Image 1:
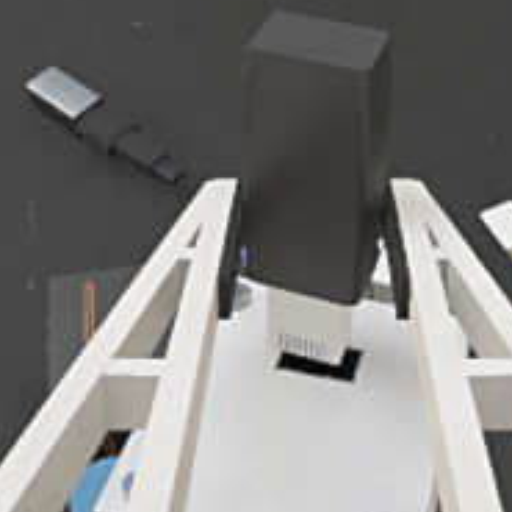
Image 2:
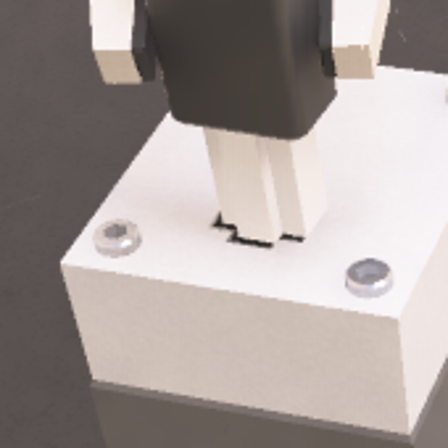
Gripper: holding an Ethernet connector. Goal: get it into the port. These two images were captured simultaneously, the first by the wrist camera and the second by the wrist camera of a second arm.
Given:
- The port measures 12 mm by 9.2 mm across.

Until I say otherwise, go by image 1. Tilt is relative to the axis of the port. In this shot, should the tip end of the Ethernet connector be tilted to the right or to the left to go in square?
It should be tilted to the right.
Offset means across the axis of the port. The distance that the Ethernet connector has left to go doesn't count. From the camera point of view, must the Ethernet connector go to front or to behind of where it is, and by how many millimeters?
To front, 2.2 mm
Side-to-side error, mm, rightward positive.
-1.7 mm
